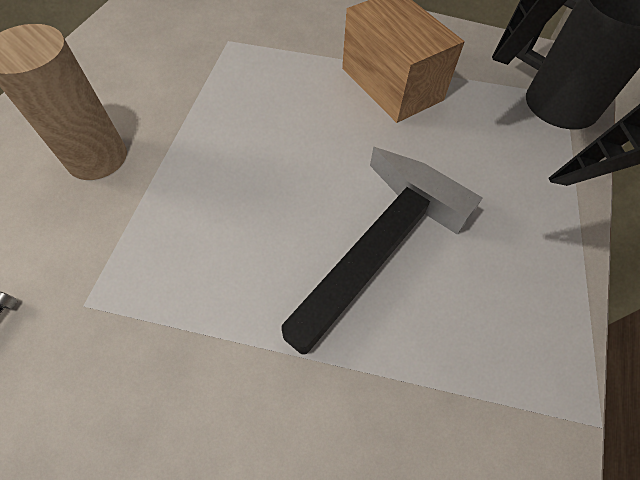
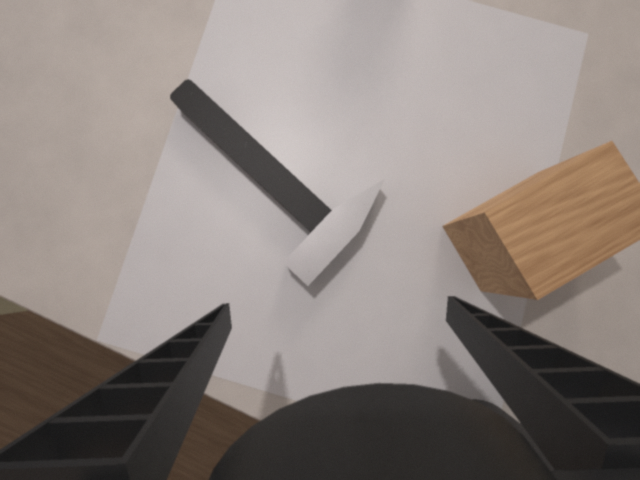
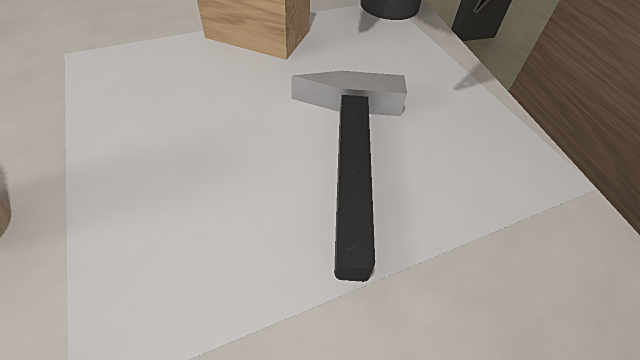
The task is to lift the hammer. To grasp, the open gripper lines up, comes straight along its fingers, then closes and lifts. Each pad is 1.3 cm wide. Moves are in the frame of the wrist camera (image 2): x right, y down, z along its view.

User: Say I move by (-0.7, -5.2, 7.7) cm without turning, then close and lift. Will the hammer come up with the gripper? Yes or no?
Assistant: No
